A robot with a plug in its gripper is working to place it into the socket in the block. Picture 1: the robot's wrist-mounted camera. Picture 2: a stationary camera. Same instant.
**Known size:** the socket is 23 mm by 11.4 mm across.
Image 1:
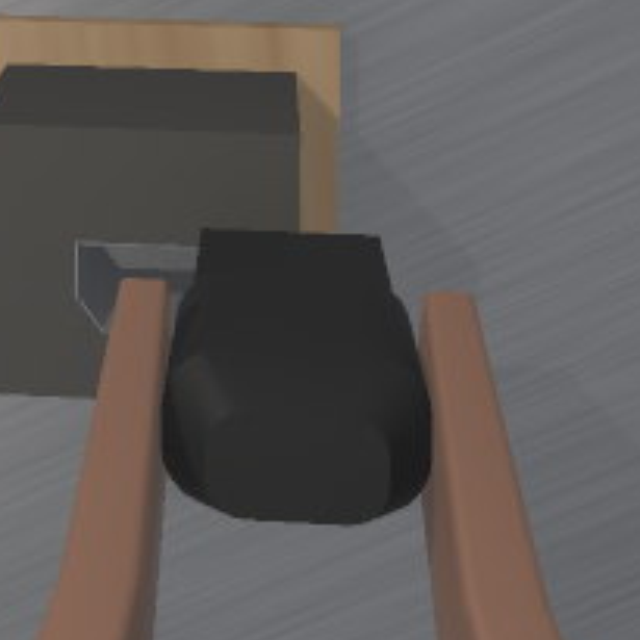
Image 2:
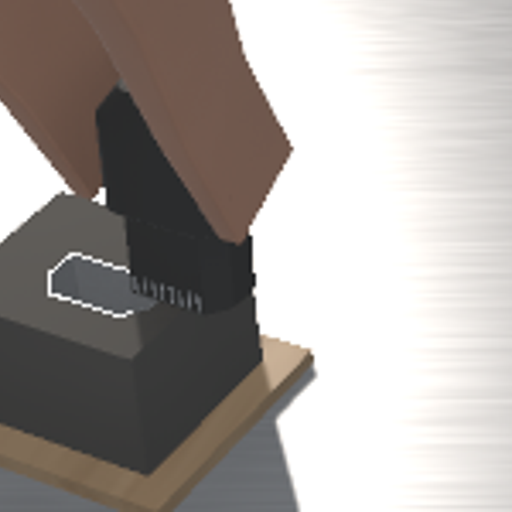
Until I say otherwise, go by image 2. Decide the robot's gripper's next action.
Swing the plug's rear end 2.4 degrees towards the camera, pivoting on its tip. Move the plug 14.6 mm left and 7.9 mm away from the camera. Then guide it straight in.
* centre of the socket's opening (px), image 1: (164, 290)
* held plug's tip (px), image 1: (289, 274)
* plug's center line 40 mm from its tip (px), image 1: (296, 459)
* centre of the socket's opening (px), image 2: (103, 286)
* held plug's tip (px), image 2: (186, 288)
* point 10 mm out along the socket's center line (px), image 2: (96, 240)
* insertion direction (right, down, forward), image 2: [0.08, 0.91, 0.40]
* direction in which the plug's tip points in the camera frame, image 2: [0.05, 0.93, 0.36]
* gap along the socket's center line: 2.0 mm
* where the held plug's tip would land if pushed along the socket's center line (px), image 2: (188, 298)
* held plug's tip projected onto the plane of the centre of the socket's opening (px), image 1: (289, 267)
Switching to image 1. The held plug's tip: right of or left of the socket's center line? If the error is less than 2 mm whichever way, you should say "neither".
right
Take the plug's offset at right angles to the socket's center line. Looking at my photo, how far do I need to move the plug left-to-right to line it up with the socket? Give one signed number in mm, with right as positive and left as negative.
-15.9 mm
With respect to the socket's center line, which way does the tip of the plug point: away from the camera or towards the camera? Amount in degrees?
away, 3.0 degrees
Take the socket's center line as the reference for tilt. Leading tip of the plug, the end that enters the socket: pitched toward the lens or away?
Away
